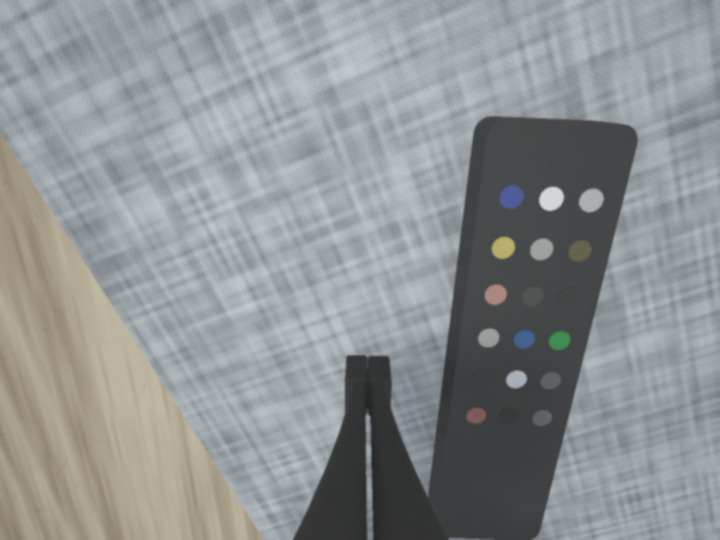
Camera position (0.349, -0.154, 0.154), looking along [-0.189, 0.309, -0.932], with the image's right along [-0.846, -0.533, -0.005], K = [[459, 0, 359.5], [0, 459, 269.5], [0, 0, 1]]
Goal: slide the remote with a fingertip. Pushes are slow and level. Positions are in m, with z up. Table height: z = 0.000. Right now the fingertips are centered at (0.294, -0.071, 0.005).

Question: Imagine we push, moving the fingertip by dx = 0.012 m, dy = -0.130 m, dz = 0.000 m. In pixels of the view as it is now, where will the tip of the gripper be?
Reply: (572, 29)

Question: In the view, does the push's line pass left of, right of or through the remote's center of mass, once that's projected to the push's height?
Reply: Left of it

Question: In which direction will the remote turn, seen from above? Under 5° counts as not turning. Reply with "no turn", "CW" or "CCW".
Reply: CW
